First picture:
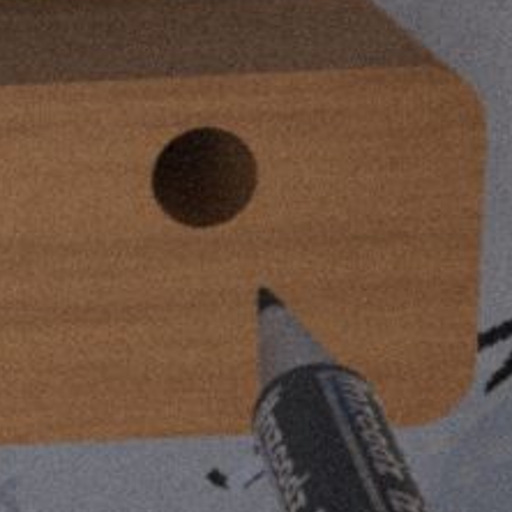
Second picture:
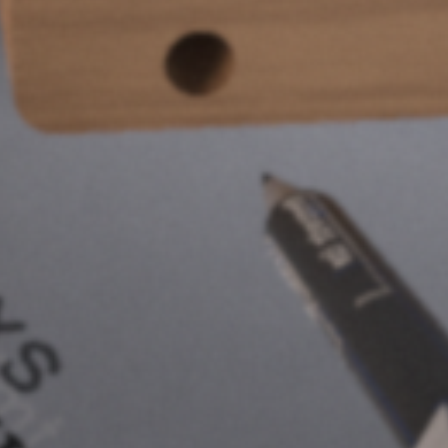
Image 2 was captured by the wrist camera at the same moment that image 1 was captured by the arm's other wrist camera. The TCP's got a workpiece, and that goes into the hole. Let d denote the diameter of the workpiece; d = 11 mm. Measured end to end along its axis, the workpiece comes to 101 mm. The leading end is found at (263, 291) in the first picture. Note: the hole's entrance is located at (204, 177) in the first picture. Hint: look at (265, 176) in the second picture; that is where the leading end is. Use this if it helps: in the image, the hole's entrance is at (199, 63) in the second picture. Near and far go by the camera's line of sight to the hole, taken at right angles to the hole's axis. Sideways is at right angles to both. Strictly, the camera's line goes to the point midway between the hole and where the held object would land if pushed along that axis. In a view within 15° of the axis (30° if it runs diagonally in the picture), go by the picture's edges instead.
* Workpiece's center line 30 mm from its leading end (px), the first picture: (337, 469)
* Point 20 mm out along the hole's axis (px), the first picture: (245, 238)
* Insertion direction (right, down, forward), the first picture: [0.00, -0.27, 0.96]
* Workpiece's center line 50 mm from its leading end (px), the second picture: (374, 320)
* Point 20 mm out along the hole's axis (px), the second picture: (222, 114)
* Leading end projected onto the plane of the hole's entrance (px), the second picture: (214, 70)
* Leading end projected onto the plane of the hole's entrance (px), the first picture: (181, 167)
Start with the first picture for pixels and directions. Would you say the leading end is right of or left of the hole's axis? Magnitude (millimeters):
Left, 2.6 mm
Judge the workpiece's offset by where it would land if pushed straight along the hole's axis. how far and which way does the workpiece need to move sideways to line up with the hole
2.6 mm right
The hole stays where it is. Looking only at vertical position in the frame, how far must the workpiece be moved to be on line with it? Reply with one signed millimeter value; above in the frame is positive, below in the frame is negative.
-1.2 mm
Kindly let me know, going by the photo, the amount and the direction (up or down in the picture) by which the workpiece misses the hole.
Up, 1.2 mm
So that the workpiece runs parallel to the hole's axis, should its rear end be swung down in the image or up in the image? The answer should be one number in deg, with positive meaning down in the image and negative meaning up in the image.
-9
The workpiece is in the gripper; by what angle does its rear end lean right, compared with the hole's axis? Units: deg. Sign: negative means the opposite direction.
-1
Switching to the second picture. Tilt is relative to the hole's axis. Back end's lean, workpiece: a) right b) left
a
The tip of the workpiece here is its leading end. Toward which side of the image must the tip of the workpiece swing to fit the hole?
Right
